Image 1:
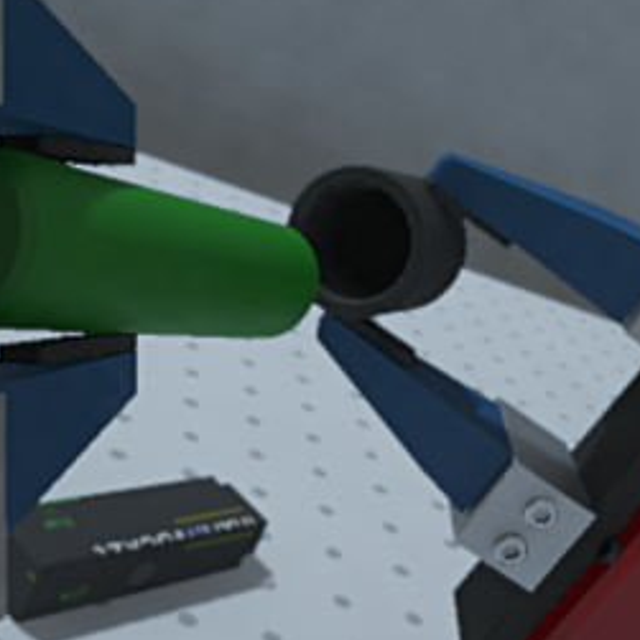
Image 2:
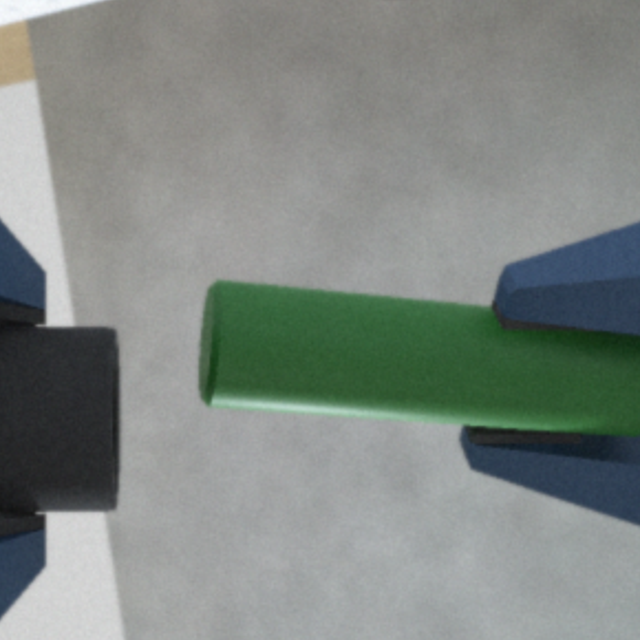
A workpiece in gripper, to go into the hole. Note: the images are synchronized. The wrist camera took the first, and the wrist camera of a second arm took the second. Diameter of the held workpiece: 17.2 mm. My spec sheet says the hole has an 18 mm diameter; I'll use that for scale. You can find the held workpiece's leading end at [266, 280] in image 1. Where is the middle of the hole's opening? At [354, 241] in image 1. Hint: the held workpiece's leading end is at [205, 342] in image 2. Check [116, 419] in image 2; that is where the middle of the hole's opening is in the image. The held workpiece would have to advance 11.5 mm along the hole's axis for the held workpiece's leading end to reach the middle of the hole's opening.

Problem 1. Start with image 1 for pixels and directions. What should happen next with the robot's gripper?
Tilt the workpiece's back end 5.3° down in the image, pivoting on its leading end. Move the workpiece 5.5 mm up in the image and 9.5 mm toward the camera. Then slide it straight in.
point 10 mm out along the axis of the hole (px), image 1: [330, 241]
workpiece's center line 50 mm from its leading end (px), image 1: [54, 247]
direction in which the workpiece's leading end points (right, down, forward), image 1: [0.30, 0.07, 0.95]
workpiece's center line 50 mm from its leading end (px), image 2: [548, 371]
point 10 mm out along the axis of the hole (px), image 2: [194, 419]
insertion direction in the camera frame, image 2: [-0.99, 0.00, -0.15]
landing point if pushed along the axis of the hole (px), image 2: [117, 341]
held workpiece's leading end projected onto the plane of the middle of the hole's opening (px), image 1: [297, 278]
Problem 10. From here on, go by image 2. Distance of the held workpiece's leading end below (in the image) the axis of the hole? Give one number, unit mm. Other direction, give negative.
-10.1
